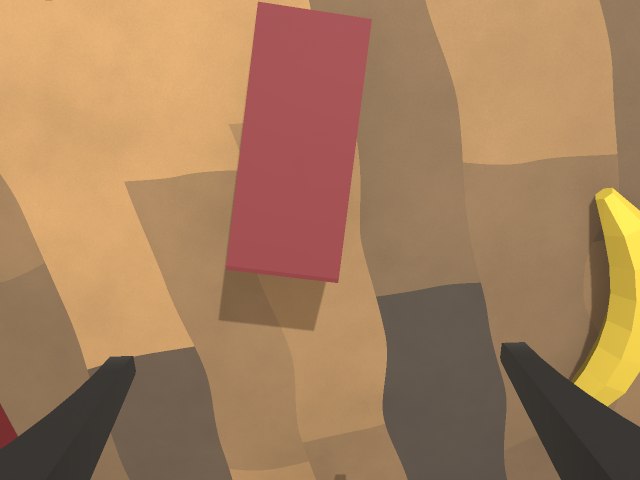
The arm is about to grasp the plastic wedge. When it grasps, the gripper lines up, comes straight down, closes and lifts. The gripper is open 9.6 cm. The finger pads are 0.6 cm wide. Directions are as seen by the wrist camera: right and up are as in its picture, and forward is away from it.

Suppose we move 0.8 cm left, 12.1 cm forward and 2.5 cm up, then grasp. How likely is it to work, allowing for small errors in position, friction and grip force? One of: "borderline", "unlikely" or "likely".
borderline

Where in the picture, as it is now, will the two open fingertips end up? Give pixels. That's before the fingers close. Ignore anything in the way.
(205, 254) and (400, 247)

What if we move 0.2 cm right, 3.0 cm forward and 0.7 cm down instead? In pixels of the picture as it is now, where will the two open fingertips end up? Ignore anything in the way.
(174, 364) and (474, 353)

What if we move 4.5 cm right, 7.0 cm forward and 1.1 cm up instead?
(311, 293) and (552, 285)

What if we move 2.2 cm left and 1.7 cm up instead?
(50, 296) and (417, 284)

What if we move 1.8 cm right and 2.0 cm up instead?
(202, 286) and (567, 274)

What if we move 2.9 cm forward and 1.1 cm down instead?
(167, 376) and (469, 365)

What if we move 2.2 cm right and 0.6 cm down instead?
(217, 386) and (582, 373)
